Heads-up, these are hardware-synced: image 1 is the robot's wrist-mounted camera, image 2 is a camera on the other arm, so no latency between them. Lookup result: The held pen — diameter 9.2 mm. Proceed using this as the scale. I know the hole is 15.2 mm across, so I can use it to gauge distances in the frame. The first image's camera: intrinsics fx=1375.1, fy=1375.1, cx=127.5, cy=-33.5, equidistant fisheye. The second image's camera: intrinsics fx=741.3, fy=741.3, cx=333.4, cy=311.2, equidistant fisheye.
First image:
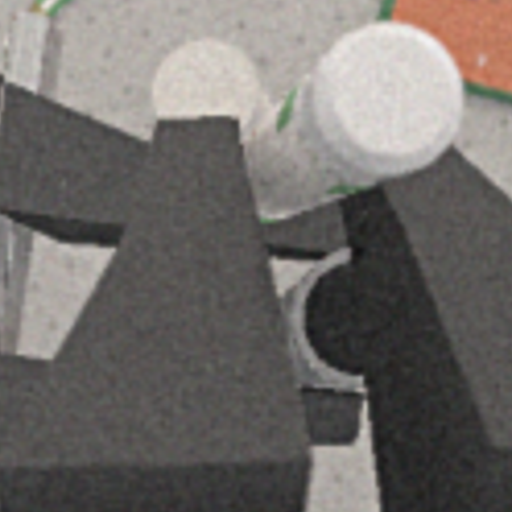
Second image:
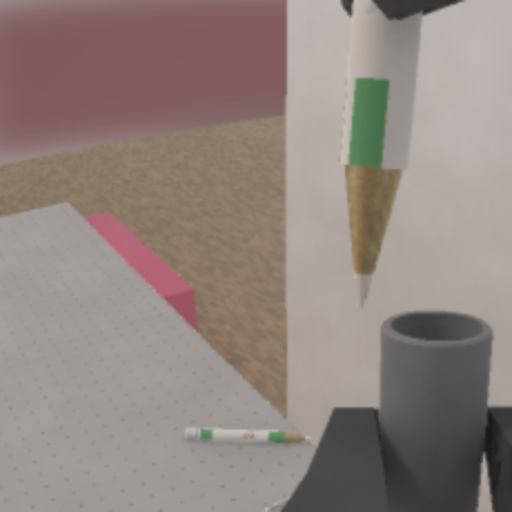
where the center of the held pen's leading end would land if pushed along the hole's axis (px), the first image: (241, 202)

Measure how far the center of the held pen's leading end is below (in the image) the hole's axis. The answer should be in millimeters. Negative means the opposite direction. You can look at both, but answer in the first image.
-15.4

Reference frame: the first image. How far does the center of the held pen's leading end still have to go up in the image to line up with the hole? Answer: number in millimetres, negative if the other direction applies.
-15.4
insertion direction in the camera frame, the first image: [0.03, 0.31, 0.95]
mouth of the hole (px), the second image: (437, 325)
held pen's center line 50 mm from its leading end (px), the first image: (299, 157)
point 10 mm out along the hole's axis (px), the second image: (439, 266)
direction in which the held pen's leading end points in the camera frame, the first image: [-0.01, 0.22, 0.97]
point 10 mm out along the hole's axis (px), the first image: (372, 312)
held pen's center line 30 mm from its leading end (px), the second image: (381, 86)

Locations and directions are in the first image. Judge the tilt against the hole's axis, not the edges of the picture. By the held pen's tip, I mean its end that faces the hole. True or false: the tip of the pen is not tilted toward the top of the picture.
False

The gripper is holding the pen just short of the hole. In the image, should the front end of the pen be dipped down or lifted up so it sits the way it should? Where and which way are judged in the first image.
down
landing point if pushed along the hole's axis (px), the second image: (359, 363)

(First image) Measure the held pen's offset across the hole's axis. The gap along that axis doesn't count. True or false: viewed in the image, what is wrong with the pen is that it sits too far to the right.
False
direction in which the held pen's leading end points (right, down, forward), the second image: [-0.08, 0.97, 0.24]
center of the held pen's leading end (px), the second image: (360, 307)
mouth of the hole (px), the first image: (361, 317)
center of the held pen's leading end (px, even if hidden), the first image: (245, 193)

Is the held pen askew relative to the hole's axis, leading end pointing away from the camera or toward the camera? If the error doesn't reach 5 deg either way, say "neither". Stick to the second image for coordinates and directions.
neither

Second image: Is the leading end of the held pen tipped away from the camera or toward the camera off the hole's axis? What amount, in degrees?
toward, 3 deg

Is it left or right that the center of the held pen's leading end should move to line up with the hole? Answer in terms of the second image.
right

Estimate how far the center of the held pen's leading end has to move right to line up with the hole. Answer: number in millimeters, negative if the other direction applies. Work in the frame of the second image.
11.5
